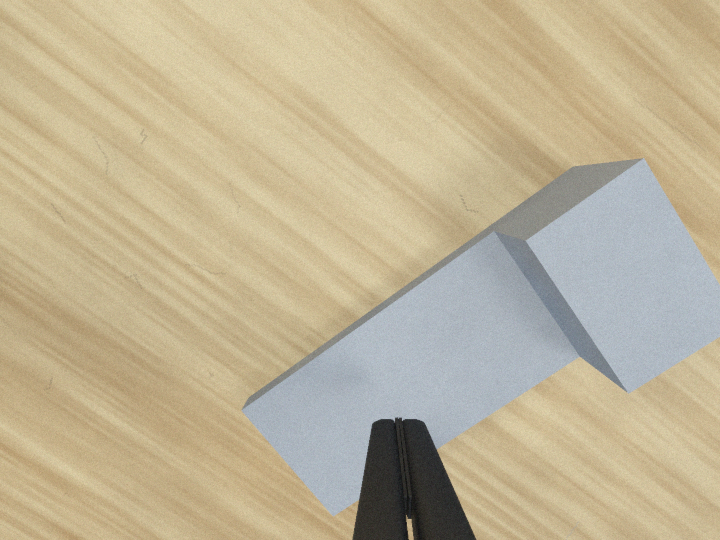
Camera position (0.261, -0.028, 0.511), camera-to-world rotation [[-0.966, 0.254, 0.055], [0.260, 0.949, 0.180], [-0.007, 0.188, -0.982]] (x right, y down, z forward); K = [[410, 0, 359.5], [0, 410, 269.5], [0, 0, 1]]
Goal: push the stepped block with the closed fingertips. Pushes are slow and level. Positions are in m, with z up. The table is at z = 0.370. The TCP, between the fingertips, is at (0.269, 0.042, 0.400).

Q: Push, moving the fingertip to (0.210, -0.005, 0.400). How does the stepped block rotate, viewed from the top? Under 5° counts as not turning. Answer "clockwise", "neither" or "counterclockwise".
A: clockwise
